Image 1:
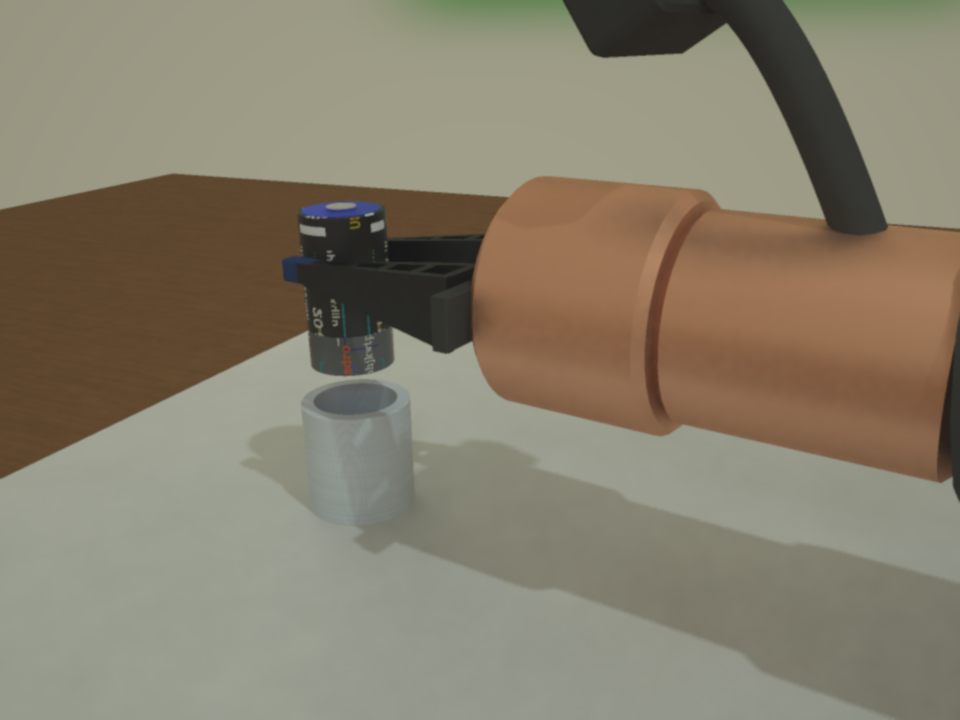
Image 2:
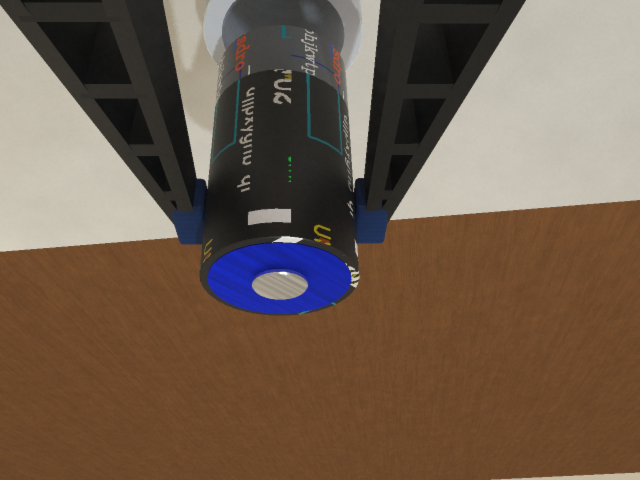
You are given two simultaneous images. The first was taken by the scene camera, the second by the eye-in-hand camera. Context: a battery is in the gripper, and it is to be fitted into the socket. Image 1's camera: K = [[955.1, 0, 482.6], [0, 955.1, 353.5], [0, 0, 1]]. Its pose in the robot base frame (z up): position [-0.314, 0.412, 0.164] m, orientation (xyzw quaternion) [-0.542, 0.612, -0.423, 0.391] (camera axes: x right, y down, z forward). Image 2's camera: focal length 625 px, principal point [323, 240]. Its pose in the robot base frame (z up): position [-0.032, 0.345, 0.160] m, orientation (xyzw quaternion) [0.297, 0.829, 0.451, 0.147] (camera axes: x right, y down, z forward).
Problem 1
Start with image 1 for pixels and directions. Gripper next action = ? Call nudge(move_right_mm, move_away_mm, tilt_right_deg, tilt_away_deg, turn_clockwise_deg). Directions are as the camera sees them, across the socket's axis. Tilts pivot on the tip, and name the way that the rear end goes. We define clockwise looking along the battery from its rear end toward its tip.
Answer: nudge(0.0, 0.0, 0, 0, 0)
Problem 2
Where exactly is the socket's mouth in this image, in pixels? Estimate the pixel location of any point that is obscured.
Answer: [355, 398]
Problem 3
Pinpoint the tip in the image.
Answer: [353, 362]
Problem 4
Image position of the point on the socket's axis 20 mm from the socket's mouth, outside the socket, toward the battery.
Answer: [352, 351]
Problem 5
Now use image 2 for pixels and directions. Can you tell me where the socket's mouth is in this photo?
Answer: [283, 37]
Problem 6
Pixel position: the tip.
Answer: [282, 76]
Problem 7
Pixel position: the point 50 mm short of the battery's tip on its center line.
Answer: [280, 237]
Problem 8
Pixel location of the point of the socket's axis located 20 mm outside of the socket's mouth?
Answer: [282, 88]
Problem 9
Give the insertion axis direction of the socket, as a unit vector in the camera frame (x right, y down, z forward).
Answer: [-0.02, -0.83, 0.55]
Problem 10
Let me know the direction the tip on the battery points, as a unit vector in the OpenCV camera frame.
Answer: [-0.03, -0.84, 0.54]
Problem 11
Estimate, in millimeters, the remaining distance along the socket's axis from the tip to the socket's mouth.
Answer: 15.5 mm
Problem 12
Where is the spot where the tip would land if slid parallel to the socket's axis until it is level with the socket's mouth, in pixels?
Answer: [283, 37]
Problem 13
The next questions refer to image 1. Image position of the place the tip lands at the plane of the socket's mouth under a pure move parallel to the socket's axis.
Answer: [355, 398]
